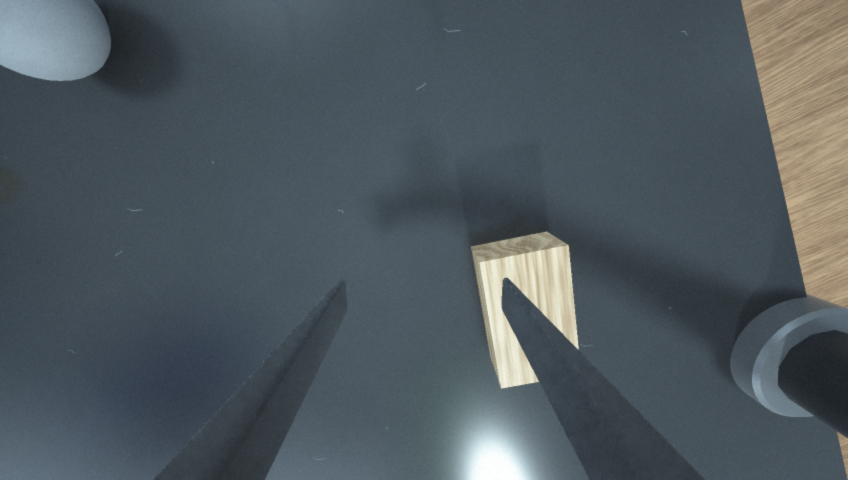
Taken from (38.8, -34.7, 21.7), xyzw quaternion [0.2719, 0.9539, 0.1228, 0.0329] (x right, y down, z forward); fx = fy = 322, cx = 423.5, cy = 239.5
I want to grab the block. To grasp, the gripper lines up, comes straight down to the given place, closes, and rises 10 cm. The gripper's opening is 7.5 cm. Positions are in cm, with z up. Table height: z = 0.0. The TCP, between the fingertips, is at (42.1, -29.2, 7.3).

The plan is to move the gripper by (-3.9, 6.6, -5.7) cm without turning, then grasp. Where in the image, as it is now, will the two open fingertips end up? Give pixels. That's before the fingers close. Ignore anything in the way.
(467, 307) and (577, 306)

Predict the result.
It's held firmly, and lifts cleanly.

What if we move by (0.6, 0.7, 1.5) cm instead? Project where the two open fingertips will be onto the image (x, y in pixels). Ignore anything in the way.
(337, 327) and (505, 325)

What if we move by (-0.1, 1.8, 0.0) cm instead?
(368, 322) and (520, 320)

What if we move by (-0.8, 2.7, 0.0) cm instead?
(391, 329) and (542, 327)

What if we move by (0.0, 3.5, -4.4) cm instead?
(394, 309) and (511, 308)
